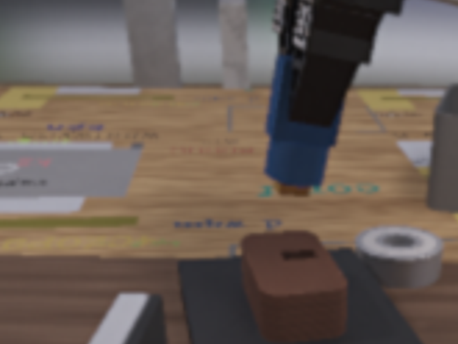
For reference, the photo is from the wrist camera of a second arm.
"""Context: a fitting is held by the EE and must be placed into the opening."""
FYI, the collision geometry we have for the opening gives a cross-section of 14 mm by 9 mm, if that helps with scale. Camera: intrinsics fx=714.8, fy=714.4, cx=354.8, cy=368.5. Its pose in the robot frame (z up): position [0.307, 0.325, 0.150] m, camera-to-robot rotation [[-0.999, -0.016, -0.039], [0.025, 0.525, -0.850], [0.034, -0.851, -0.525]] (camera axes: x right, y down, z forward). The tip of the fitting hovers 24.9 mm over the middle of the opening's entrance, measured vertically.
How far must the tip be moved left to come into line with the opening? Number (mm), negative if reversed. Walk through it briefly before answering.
Tip at (290, 193), opening at (299, 254)
Gap along the axis ≈ 24.9 mm
Pushed straight in, it lands at (291, 253)
Its miss has a component of 7.8 px left
Scale that way ≈ 2.47 px/mm
Offset = 7.8 / 2.47 = 3.2 mm
=> -3.2

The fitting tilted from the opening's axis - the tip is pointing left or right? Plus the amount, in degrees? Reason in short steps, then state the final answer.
Tip at (290, 193)
20 mm back along its center line: (300, 141)
If it were straight, that would be at (290, 140)
The difference has a component of 10.0 px right
At about 2.68 px/mm, that's 10.0 / 2.68 = 3.7 mm
Its top leans asin(3.7 / 20) = 11° that way, so its tip points left
=> Left, 11°

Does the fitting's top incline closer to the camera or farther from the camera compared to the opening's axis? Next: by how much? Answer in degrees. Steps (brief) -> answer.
If it were straight, the fitting would be seen about 72° from end-on
It's seen about 75° from end-on
Its top leans 75 - 72 = 3° farther from the camera, so its tip points closer to the camera
=> Farther, 3°

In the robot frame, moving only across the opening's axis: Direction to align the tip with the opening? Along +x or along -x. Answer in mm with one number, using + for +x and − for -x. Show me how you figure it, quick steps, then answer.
Move right ≈ 3.2 mm, along [-1.00, -0.05, 0.00]
Move farther from the camera ≈ -1.6 mm, along [0.05, -1.00, 0.00]
x: 3.2 × -1.0 + -1.6 × 0.05 = -3.3 mm
=> -3.3

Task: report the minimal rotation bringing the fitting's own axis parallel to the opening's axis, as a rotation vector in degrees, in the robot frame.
[-3, 11, 0]

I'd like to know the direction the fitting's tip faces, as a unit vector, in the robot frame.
[0.18, 0.05, -0.98]

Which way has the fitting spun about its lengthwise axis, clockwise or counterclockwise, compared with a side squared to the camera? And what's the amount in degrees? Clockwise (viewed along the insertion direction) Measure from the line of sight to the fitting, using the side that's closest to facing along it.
Hard to tell from this view: somewhere between 6° clockwise and 35° counterclockwise. A closer look or another angle would help.

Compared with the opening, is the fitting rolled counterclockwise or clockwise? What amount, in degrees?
Hard to tell from this view: probably between 6° clockwise and 35° counterclockwise. I'd look again from closer, or from another side.
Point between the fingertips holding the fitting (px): (304, 118)
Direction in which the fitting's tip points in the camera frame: [-0.22, 0.86, 0.47]
